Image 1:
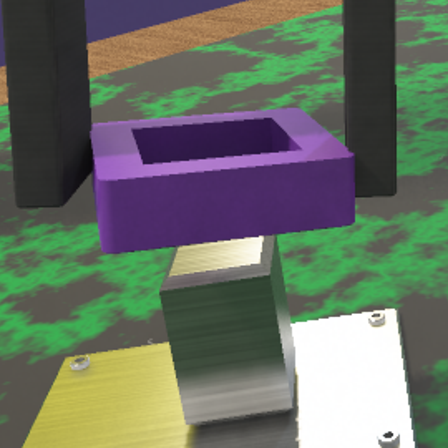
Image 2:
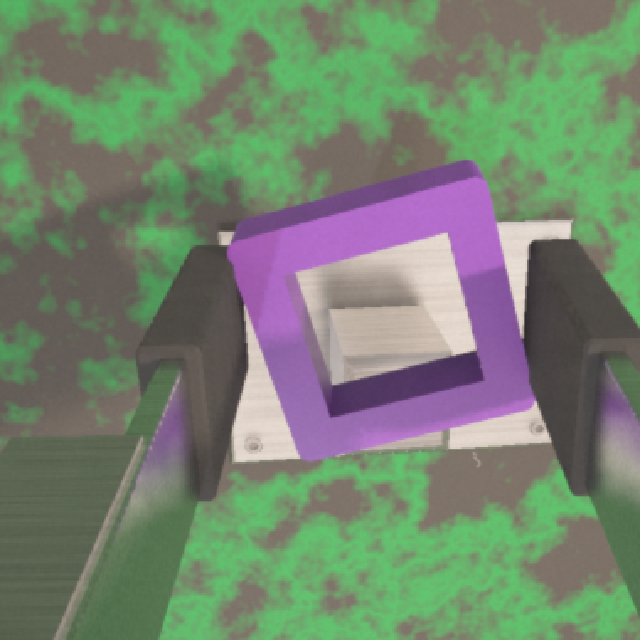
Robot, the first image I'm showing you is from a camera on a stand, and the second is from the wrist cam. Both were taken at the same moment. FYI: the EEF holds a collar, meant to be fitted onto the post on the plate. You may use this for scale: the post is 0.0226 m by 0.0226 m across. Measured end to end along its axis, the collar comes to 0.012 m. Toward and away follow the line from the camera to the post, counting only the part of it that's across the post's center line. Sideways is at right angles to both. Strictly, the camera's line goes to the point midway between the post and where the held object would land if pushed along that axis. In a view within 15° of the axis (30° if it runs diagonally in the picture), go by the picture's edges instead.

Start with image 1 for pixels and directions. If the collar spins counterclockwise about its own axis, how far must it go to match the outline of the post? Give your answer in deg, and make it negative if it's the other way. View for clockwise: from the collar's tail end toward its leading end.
-15
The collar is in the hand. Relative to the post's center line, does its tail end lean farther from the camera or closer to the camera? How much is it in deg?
farther, 3 deg
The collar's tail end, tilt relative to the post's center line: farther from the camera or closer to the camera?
farther
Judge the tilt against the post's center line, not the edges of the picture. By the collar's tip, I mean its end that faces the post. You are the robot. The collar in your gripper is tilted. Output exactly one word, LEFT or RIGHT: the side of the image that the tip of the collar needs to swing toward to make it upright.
RIGHT
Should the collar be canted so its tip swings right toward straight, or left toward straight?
Right
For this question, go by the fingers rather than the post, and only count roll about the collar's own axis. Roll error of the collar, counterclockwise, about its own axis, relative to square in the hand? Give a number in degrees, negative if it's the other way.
14
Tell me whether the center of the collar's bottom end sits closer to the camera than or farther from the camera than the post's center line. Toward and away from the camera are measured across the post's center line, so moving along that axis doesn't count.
closer
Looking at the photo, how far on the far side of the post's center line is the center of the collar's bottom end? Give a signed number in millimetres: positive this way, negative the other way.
-31
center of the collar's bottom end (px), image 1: (215, 203)
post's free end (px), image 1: (218, 250)
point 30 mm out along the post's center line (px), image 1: (194, 117)
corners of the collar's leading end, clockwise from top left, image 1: (92, 184), (300, 163), (358, 225), (101, 256)
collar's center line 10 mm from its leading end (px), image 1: (213, 148)
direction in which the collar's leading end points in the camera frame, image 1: [0.01, 0.99, 0.15]
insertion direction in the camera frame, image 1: [0.12, 0.96, 0.23]
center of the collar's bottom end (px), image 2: (384, 301)
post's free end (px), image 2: (399, 407)
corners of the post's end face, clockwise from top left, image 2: (354, 368), (444, 363), (442, 445), (354, 450)
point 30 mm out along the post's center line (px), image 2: (427, 478)
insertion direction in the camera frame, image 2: [-0.11, -0.34, 0.93]
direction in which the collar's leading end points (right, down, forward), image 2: [0.01, -0.41, 0.91]
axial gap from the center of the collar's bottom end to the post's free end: 22 mm
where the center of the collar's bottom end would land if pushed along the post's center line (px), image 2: (367, 267)
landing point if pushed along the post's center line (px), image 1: (236, 315)
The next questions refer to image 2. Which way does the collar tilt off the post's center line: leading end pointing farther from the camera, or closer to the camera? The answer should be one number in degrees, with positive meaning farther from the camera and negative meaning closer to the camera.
-1
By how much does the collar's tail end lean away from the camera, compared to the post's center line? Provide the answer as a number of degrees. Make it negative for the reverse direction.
1
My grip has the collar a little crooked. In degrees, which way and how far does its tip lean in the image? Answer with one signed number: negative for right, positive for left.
-8°
